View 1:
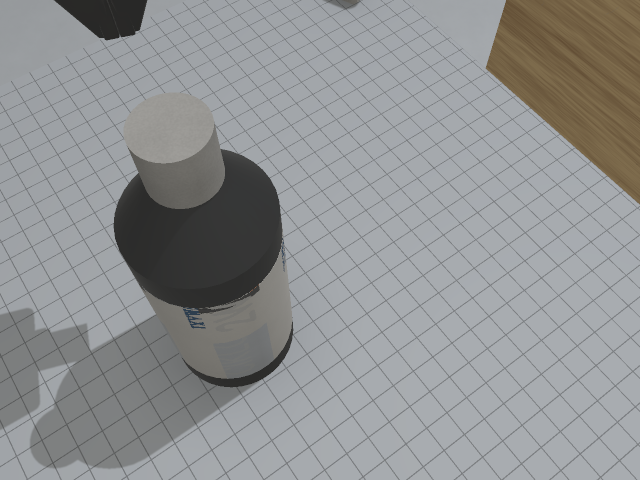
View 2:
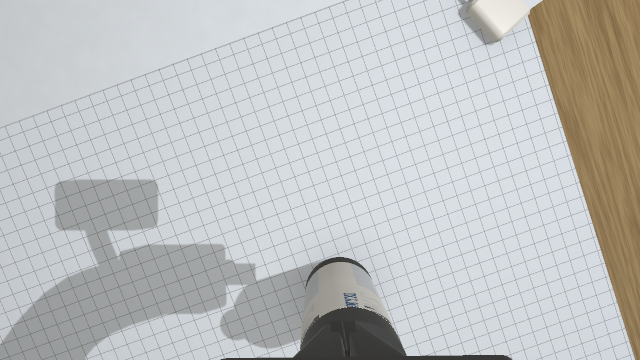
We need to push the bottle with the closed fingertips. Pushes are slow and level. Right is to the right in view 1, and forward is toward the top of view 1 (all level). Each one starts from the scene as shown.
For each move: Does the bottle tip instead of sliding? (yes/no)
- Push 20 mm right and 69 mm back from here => yes
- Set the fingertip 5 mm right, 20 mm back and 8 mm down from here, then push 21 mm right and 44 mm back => yes
